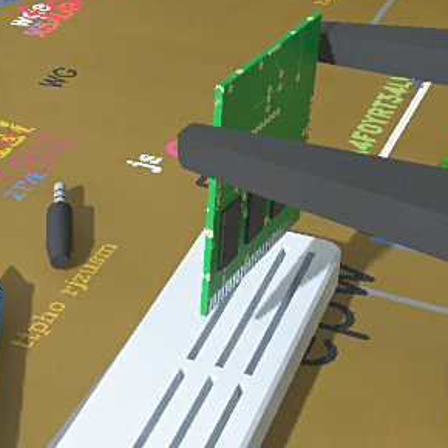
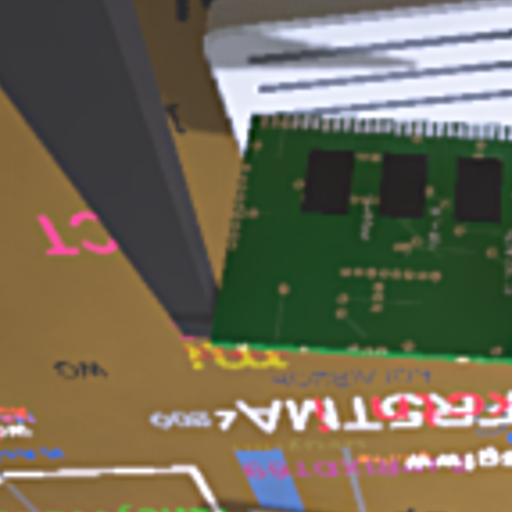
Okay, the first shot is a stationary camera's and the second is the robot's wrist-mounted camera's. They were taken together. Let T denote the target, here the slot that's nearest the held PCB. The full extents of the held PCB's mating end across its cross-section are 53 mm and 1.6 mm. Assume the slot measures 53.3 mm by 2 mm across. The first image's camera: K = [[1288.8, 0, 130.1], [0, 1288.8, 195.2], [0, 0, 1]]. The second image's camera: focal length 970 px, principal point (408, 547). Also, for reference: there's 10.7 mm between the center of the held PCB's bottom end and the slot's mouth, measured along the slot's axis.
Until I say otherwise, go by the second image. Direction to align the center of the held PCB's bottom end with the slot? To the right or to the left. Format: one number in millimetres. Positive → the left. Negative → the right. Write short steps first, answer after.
Leading end at (386, 121), slot at (387, 76)
Gap along the axis ≈ 10.7 mm
Pushed straight in, it lands at (387, 81)
Its miss has a component of 0.7 px to the right
Scale that way ≈ 5.03 px/mm
Offset = 0.7 / 5.03 = 0.1 mm
So: 0.1
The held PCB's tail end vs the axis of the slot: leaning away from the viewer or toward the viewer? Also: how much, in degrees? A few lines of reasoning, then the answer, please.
Leading end at (386, 121)
50 mm back along its center line: (364, 332)
If it were straight, that would be at (381, 331)
The difference has a component of 2.0 px away from the viewer
At about 3.52 px/mm, that's 2.0 / 3.52 = 0.6 mm
Its tail end leans asin(0.6 / 50) = 1° that way, so its leading end points toward the viewer
So: away, 1°
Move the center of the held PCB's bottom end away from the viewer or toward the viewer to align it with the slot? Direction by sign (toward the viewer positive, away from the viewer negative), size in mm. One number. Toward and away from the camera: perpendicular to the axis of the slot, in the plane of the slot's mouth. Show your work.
The second image: leading end at (386, 121), slot at (387, 76)
The first image: leading end at (253, 264), slot at (254, 302)
Let g be the gap along the axis, d the offset away from the second image's camera, and s the offset to the right in the second image
s ≈ 0.1 mm
In the second image it looks 7.8 mm out along the axis: 0.64 g + 0.77 d = 7.8
In the first image it looks -1.1 mm across the axis (right is positive): -0.91 d - 0.41 s = -1.1
Solving: g = 10.8 mm, d = 1.2 mm
So: 1.2
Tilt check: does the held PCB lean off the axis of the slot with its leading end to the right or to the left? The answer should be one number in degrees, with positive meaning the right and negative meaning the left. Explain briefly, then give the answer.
Leading end at (386, 121)
50 mm back along its center line: (364, 332)
If it were straight, that would be at (381, 331)
The difference has a component of 16.9 px to the left
At about 5.75 px/mm, that's 16.9 / 5.75 = 2.9 mm
Its tail end leans asin(2.9 / 50) = 3° that way, so its leading end points to the right
So: 3
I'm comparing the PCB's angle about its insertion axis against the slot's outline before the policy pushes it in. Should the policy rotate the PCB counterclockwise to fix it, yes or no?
Yes.
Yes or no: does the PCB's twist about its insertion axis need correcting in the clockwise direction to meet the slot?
No
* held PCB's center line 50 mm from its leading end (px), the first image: (271, 65)
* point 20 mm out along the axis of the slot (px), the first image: (260, 231)
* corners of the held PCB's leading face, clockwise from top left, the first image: (292, 218), (298, 220), (207, 316), (200, 314)
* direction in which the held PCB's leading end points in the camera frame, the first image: [-0.04, 0.88, 0.46]
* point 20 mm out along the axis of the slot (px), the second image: (385, 152)
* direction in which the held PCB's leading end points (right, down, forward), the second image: [0.07, -0.91, 0.40]
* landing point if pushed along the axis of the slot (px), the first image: (250, 301)
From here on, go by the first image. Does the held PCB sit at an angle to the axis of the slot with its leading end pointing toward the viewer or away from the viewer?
toward
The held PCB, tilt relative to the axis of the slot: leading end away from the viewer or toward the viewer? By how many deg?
toward, 3°
